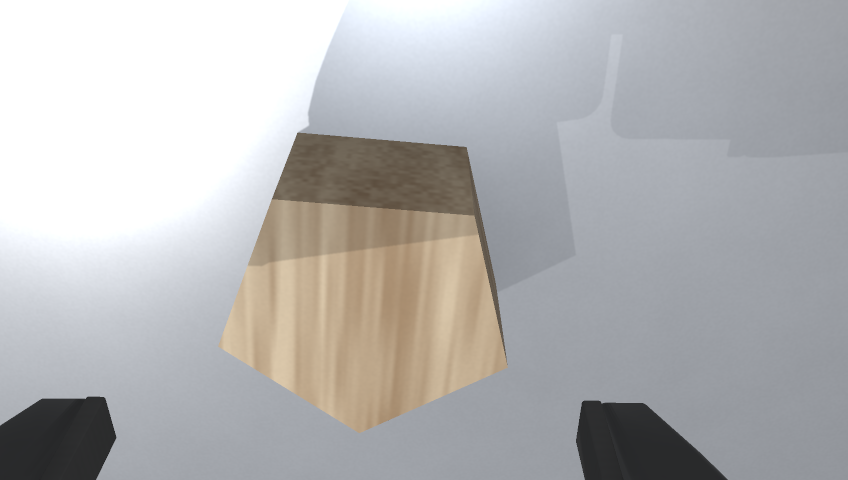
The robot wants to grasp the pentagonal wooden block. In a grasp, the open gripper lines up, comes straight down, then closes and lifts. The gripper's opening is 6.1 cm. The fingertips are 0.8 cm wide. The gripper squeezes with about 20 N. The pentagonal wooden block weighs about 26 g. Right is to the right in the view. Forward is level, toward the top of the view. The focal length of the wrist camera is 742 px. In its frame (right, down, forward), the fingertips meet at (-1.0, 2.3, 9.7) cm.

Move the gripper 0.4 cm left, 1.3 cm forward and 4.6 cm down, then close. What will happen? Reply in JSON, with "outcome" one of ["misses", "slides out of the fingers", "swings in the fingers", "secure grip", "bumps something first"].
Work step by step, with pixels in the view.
Open fingertips: (168, 173) and (517, 176)
Their height above the table: 0.9 cm
Way in: clear.
The fingers overlap it by 1.7 cm from their tips.
Width at the pads: 3.3 cm
Once gripped, the pads press on it about 20° from head-on.
Weight: about 26 g
Center of mass: (371, 276), 2.0 cm horizontally from the middle of where it's gripped
The pads can hold that.
Answer: {"outcome": "secure grip"}
